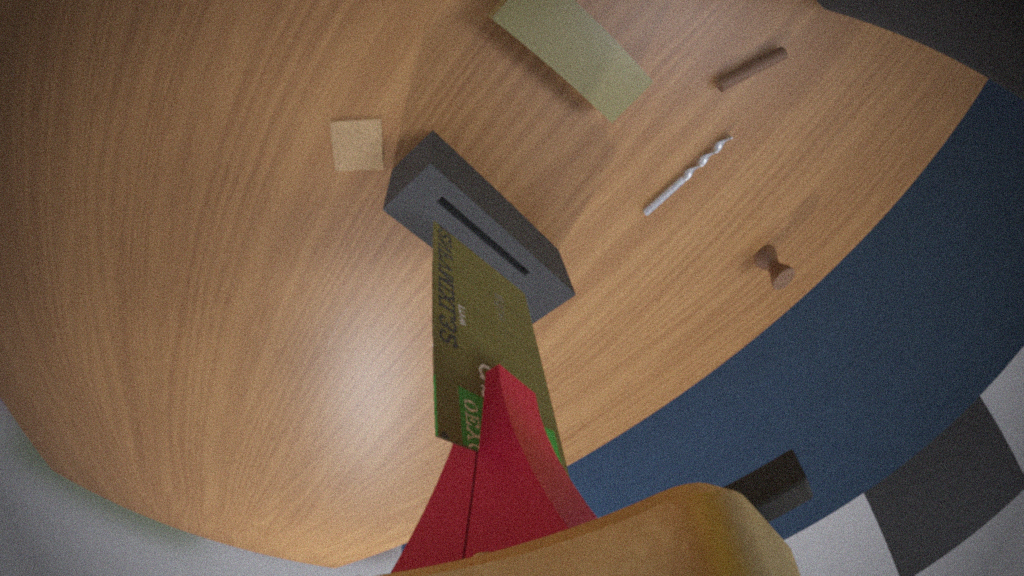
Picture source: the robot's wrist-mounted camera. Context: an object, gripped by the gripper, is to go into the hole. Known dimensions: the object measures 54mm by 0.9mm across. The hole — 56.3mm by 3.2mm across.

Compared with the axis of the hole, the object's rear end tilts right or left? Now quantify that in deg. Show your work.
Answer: Tip at [482, 260]
50 mm back along its center line: [497, 358]
If it were straight, that would be at [497, 358]
The difference has a component of 0.0 px right
At about 3.18 px/mm, that's 0.0 / 3.18 = 0.0 mm
Its rear end leans asin(0.0 / 50) = 0° that way
Answer: 0 degrees
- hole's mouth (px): [486, 239]
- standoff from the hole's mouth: 12.9 mm
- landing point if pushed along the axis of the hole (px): [479, 241]
